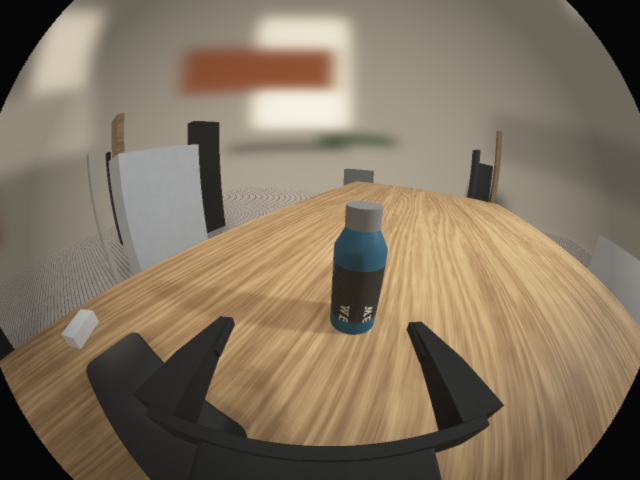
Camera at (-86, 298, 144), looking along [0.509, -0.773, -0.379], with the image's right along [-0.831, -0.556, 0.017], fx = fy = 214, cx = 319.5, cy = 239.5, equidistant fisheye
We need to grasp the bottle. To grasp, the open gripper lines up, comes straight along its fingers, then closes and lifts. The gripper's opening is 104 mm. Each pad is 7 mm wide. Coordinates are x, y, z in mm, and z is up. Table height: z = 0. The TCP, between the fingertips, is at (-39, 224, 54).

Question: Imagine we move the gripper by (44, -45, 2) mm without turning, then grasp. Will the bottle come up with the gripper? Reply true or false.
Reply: false

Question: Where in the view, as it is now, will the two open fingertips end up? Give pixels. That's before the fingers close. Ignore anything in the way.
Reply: (245, 267) and (370, 271)

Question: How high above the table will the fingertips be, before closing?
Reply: 56 mm
